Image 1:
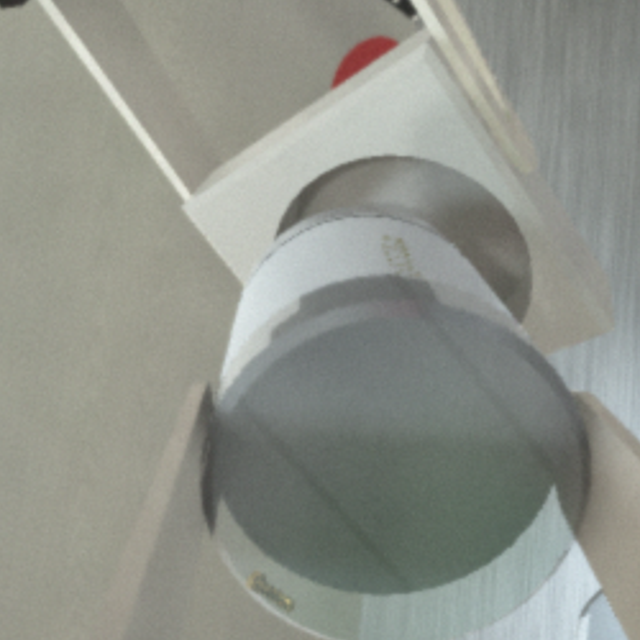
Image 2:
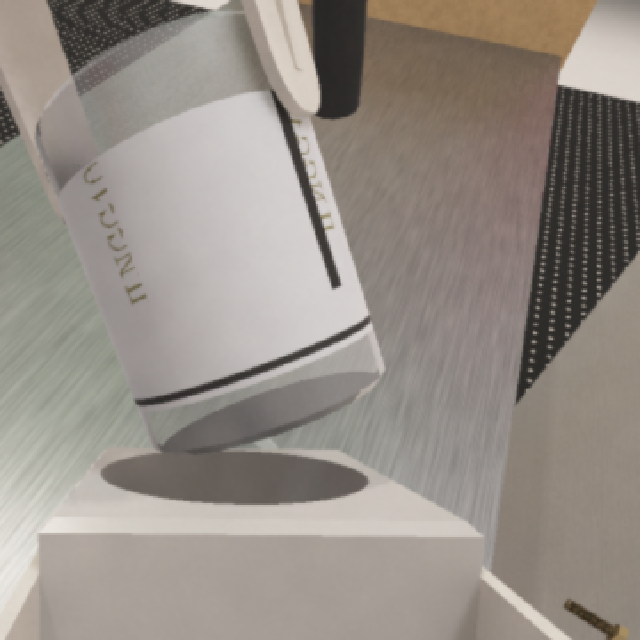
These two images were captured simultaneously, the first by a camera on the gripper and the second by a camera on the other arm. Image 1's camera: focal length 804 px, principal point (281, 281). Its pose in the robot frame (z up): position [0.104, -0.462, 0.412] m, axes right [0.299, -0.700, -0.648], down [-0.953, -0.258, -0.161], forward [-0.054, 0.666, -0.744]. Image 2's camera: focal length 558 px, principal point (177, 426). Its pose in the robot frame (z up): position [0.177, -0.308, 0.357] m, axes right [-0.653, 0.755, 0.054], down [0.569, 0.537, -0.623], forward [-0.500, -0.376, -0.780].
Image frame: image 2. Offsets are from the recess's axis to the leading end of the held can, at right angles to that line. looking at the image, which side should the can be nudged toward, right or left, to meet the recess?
left
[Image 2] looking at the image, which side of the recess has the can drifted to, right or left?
right
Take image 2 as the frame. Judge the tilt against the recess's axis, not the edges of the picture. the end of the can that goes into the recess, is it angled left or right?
right
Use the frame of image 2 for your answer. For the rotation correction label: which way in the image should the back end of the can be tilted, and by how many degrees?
Right, 20°
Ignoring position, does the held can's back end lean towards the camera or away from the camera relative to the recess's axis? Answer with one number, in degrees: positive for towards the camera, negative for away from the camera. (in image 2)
6
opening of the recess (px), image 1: (396, 277)
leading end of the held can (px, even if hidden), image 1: (359, 324)
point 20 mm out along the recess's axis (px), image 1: (383, 319)
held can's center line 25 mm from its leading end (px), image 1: (367, 361)
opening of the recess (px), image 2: (231, 471)
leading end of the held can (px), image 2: (265, 410)
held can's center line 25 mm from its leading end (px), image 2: (233, 316)
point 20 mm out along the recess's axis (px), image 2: (233, 393)
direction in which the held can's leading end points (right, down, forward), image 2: [0.35, 0.92, 0.17]
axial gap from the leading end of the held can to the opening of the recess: 0.0156 m
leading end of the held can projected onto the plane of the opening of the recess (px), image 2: (263, 471)
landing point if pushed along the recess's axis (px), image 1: (371, 292)
